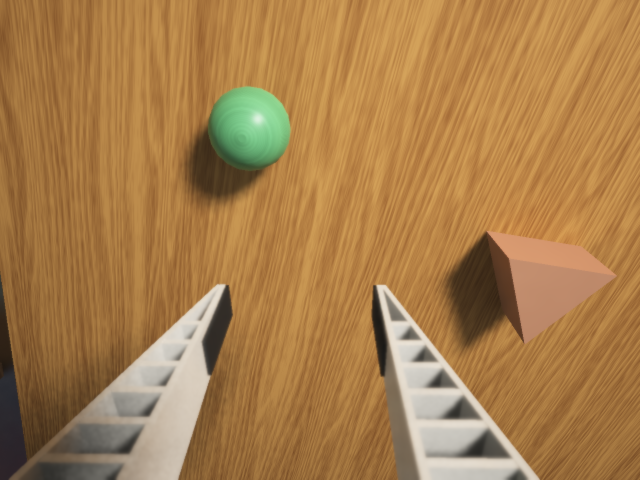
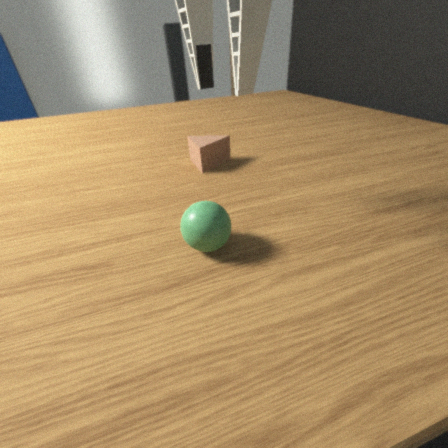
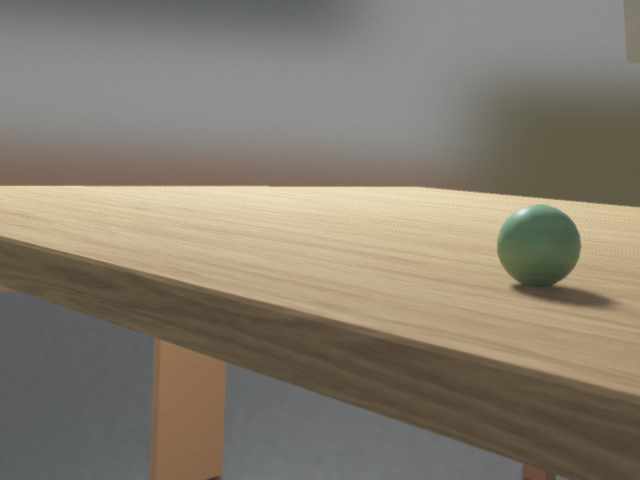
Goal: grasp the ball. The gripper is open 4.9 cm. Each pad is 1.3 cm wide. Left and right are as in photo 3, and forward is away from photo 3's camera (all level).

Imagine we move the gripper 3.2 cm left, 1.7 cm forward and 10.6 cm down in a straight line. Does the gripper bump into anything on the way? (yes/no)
yes
